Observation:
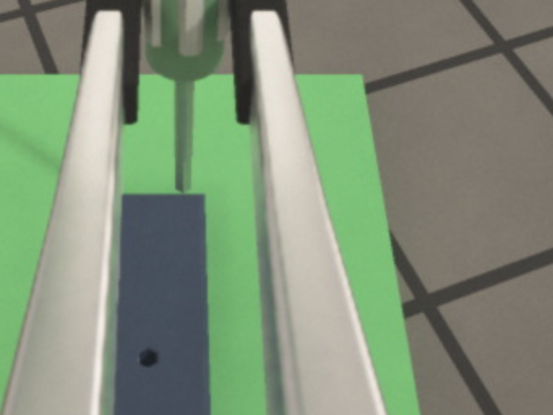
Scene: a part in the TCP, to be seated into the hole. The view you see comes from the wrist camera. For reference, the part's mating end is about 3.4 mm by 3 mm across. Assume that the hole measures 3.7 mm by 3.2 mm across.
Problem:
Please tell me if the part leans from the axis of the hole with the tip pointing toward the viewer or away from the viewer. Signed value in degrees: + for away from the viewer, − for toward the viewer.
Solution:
0
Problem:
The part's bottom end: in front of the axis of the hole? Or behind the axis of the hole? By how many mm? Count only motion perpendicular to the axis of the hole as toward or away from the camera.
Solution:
behind, 26.6 mm
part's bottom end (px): [183, 186]
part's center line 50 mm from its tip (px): [185, 1]
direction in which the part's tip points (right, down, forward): [0.00, 0.72, 0.70]
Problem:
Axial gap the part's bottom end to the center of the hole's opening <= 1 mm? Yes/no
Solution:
no
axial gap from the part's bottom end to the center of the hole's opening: 14.8 mm
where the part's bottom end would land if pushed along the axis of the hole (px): [182, 228]
